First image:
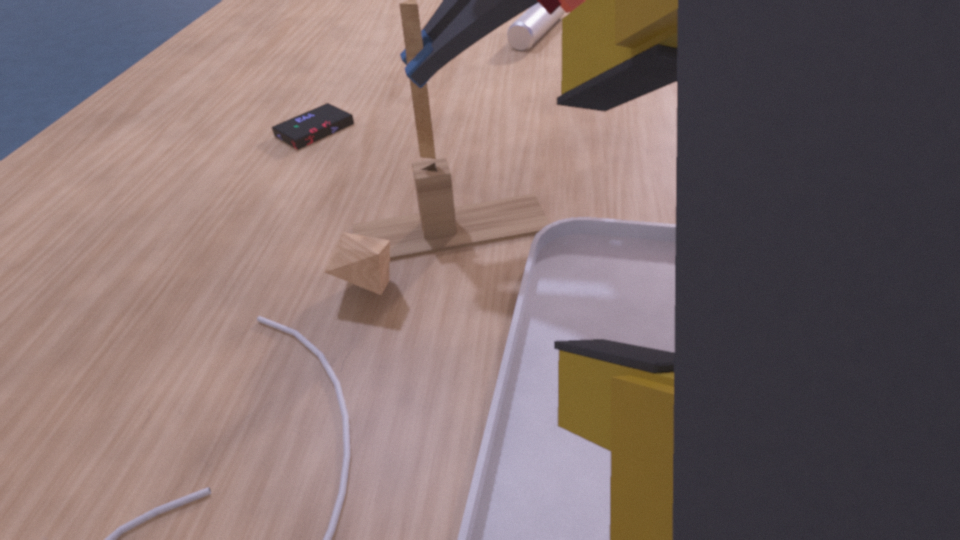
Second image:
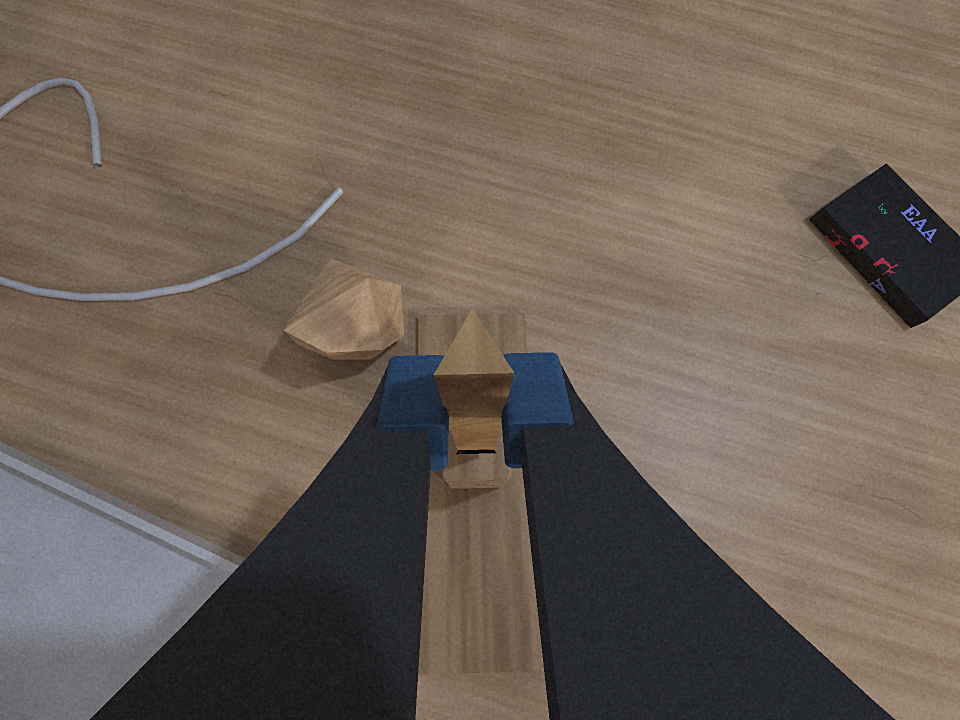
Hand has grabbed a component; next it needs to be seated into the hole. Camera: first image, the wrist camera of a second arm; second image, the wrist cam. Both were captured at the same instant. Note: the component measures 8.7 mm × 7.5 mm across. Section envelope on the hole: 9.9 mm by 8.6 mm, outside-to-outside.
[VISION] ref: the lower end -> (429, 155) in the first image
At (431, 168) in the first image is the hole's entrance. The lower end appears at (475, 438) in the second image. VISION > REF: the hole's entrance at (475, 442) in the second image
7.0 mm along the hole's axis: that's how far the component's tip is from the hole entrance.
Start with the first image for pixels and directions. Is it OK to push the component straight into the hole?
Yes. It's lined up and straight, so slide it straight in.
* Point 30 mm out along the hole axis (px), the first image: (424, 113)
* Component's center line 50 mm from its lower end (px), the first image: (417, 58)
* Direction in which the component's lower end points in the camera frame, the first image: [0.05, 0.75, 0.66]
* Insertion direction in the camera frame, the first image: [0.06, 0.75, 0.66]
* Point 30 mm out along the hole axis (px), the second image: (475, 422)
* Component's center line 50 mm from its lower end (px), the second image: (474, 396)
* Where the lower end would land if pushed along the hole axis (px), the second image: (476, 442)
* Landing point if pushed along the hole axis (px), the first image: (431, 167)
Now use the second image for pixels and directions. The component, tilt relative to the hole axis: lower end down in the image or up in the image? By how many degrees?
0°
